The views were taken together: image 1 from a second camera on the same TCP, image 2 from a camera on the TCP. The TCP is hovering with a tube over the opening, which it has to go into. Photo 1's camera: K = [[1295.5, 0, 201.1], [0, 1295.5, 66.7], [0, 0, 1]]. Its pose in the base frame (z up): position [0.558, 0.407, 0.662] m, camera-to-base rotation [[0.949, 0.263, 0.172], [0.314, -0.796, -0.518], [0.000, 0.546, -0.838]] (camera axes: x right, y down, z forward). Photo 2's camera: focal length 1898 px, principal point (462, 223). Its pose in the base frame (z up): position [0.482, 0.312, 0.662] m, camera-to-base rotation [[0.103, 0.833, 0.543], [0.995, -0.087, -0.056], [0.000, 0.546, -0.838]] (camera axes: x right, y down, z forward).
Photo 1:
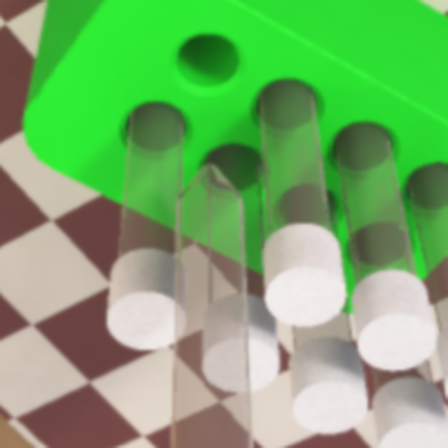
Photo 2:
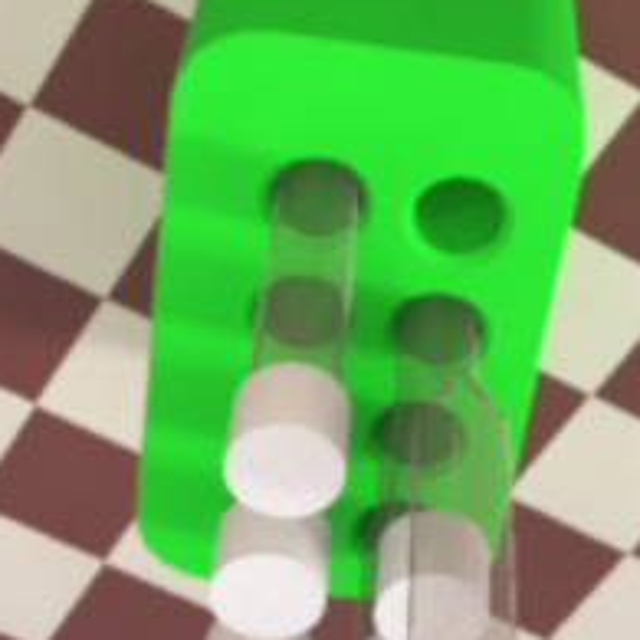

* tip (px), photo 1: (209, 170)
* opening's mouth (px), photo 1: (207, 64)
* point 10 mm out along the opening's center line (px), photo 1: (208, 100)
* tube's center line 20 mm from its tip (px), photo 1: (210, 264)
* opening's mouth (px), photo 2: (458, 222)
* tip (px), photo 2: (460, 379)
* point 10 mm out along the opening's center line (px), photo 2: (458, 274)
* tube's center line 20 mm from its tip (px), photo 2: (461, 517)
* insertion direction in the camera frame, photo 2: [0.00, -0.55, 0.84]
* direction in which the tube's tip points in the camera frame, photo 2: [0.00, -0.55, 0.84]
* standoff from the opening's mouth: 28.0 mm
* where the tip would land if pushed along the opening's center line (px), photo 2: (460, 222)
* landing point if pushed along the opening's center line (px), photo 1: (208, 63)
